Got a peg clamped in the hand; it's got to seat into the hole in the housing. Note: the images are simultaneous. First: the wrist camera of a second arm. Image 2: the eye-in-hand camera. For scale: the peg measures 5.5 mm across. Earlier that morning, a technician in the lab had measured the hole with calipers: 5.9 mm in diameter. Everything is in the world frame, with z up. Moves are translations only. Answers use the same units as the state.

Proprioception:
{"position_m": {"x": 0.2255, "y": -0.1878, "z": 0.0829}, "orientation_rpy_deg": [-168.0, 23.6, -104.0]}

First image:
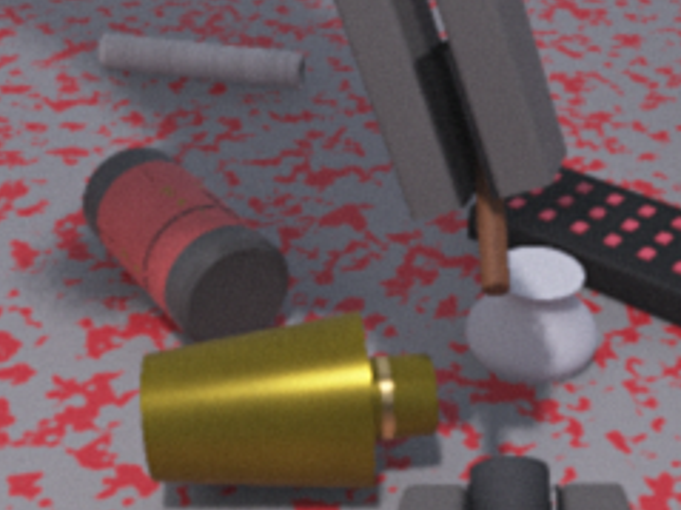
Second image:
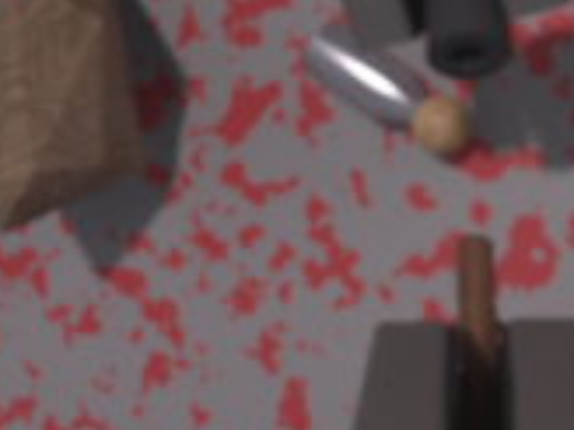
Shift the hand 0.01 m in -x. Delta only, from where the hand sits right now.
{"x": -0.0100, "y": 0.0000, "z": 0.0000}
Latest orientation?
[-168.0, 23.6, -104.0]
